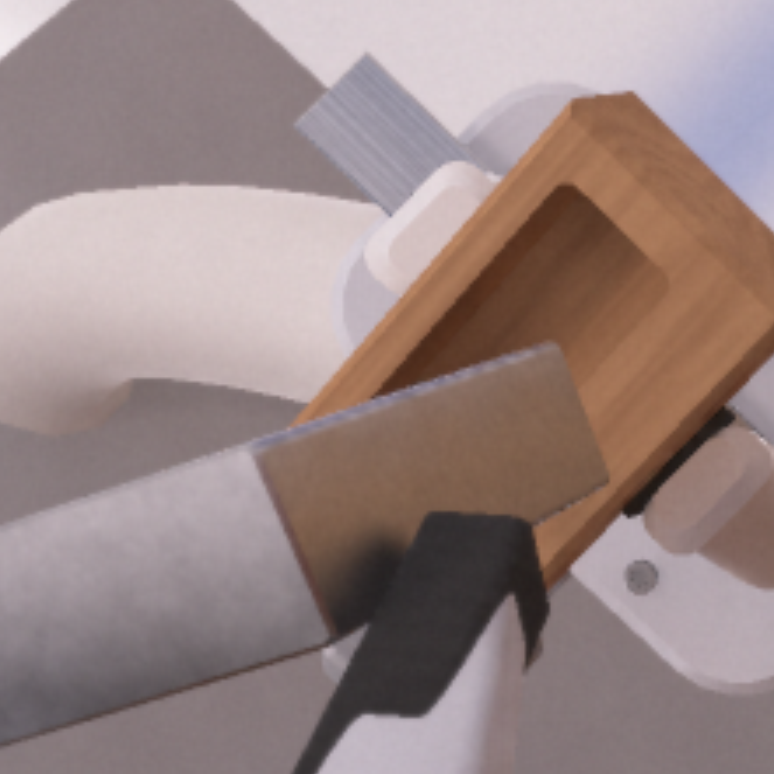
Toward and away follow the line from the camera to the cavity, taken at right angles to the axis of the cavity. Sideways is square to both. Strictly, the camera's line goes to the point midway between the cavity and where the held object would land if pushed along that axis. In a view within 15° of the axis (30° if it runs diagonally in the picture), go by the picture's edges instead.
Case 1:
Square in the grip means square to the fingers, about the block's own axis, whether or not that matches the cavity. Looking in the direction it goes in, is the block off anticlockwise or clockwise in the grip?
anticlockwise
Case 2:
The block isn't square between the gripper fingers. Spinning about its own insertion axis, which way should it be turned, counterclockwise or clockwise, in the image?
clockwise
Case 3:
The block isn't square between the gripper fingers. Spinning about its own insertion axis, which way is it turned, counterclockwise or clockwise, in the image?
counterclockwise
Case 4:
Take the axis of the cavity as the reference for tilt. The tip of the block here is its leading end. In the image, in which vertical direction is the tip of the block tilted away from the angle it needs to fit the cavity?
Down
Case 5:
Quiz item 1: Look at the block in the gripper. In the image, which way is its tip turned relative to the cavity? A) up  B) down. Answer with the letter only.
B
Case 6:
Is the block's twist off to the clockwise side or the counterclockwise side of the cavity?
clockwise
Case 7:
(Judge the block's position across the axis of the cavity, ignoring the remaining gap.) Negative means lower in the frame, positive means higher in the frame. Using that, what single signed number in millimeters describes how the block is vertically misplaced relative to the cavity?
-4 mm
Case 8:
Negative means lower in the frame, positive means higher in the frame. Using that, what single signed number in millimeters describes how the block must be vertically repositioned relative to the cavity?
+4 mm
